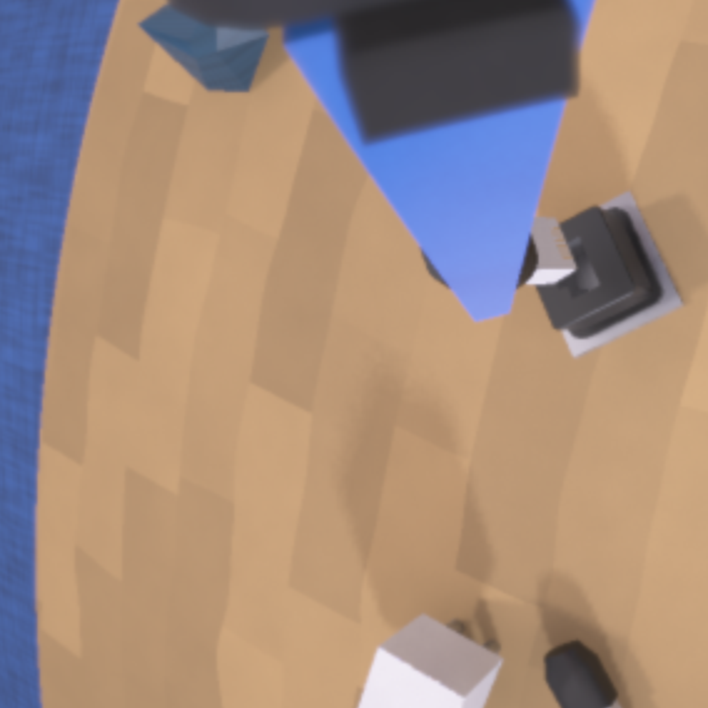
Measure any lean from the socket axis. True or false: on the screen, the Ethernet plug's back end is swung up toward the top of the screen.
False

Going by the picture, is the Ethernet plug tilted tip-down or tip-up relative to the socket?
tip-up

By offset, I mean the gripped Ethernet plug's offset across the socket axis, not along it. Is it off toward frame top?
Yes

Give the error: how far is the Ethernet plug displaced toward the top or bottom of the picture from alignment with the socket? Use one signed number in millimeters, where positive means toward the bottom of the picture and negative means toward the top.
-2.5 mm

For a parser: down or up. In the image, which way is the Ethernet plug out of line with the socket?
up

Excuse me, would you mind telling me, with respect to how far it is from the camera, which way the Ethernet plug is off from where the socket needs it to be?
Too near the camera

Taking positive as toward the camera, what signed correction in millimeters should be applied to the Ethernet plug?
-2.8 mm

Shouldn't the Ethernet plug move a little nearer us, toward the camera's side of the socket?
No

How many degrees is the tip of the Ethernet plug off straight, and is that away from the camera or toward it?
13°, toward the camera

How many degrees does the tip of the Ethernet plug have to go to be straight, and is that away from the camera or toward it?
13°, away from the camera
